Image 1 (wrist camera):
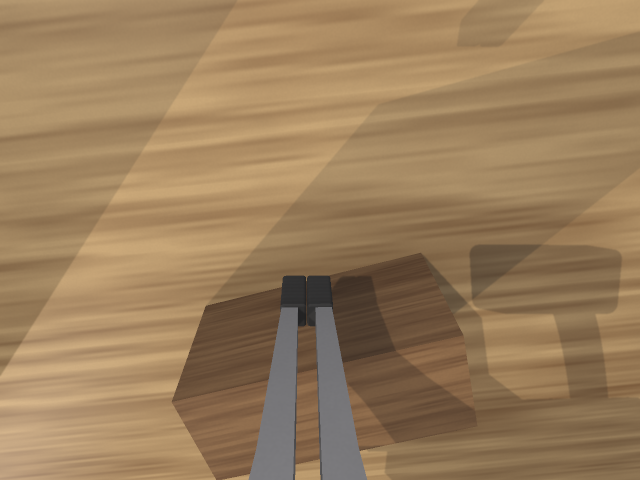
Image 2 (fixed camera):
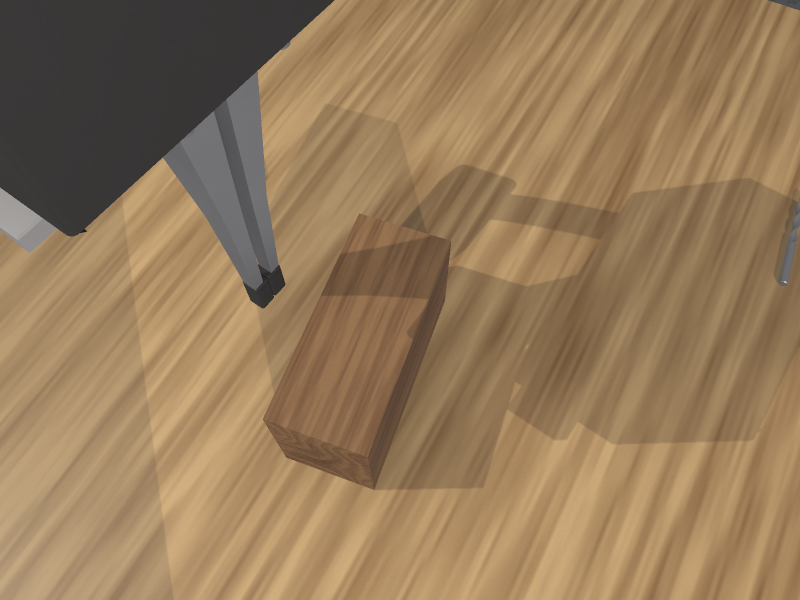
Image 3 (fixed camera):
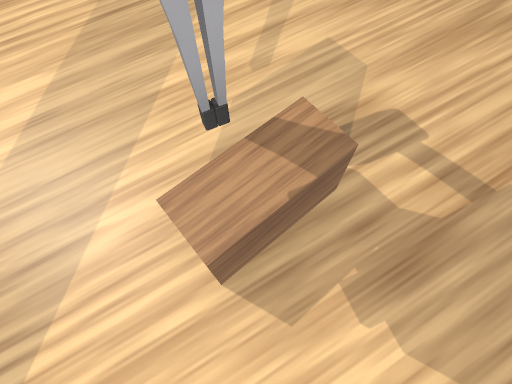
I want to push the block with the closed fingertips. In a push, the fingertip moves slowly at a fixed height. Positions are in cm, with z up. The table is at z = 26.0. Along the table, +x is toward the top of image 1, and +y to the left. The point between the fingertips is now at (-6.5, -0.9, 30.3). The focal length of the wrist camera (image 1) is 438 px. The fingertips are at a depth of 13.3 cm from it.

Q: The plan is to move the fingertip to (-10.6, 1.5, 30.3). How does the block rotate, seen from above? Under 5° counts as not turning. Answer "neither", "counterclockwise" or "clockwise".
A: counterclockwise

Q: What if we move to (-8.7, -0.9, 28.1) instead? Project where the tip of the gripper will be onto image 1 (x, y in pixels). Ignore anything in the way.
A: (307, 304)

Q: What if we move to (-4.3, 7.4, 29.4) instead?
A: (23, 208)

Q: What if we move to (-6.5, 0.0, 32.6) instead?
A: (270, 332)
